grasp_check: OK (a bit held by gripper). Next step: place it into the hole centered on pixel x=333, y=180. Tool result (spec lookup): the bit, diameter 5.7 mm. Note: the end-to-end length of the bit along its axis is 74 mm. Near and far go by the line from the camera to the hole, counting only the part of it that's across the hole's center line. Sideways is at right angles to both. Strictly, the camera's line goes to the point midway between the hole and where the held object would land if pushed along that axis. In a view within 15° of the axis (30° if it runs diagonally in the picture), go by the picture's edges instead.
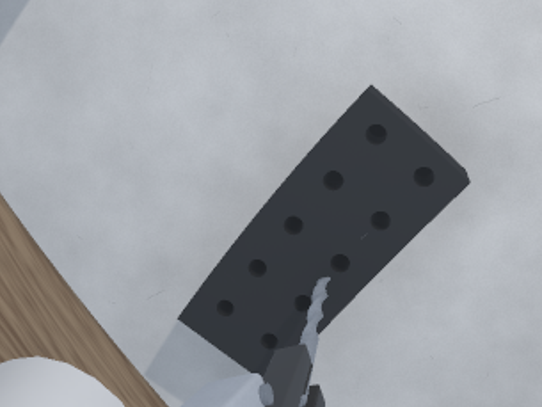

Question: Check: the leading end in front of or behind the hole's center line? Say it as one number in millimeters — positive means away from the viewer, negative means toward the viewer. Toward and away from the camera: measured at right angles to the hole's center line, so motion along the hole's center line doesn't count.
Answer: 37
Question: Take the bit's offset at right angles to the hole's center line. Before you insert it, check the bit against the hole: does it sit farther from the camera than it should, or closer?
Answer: Farther
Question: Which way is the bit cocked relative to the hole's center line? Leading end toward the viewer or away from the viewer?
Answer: Toward
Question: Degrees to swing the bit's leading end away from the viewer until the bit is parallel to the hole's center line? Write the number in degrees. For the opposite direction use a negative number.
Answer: 3.6
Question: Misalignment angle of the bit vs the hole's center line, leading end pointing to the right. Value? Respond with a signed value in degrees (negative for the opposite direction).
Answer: -2.9
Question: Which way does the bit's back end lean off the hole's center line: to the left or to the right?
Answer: Right
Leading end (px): [323, 280]
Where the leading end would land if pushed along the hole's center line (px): [324, 277]
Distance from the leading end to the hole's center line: 39 mm
